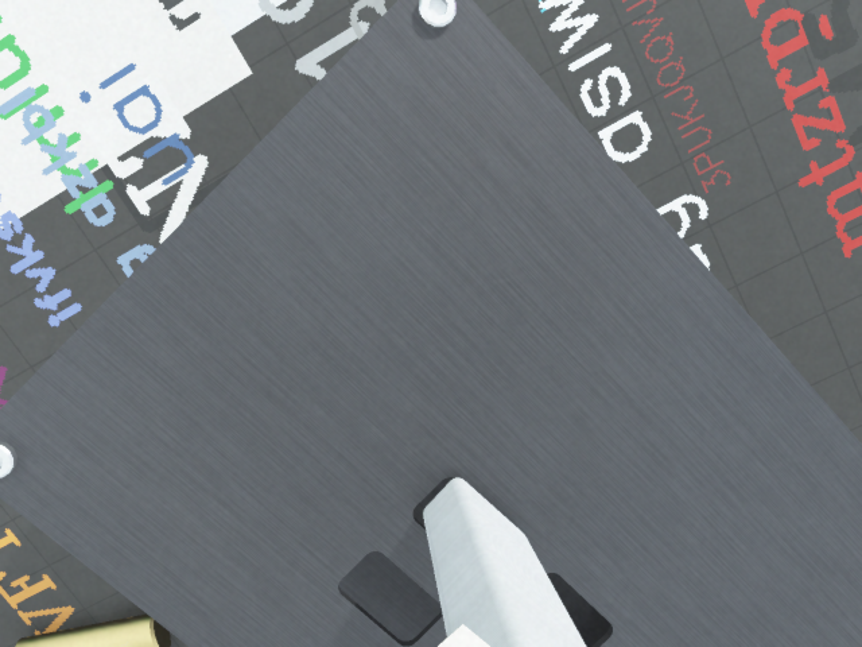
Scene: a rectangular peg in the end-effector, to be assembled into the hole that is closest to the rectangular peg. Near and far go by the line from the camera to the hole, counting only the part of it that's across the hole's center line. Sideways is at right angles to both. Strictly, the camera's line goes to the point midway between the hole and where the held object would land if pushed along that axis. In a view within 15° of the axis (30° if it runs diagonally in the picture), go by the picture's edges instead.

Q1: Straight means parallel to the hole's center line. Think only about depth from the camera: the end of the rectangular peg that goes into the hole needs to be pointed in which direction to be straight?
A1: Toward the camera
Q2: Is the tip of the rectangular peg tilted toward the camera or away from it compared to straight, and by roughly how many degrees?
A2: Away from the camera, 4.1°
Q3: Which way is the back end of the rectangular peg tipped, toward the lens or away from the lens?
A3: Toward the lens
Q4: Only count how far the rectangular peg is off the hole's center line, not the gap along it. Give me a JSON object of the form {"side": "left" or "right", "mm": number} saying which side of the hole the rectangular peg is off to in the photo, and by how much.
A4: {"side": "right", "mm": 1.7}
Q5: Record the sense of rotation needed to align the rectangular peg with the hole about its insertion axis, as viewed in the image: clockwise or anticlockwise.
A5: clockwise
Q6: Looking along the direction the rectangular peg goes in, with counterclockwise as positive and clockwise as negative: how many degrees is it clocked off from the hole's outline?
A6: 2.0°
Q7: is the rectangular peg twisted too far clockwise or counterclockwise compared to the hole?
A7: counterclockwise
